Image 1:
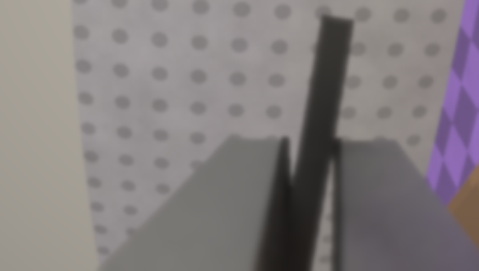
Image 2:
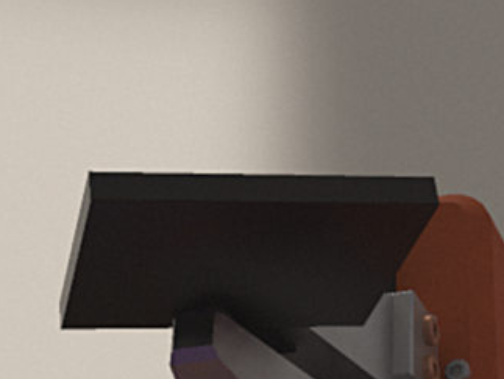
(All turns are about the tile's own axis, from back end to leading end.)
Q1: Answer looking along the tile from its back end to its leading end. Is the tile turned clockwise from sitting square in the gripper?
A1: yes
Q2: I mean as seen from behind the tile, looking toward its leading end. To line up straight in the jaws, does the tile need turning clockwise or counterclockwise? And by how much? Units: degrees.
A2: counterclockwise, 9°
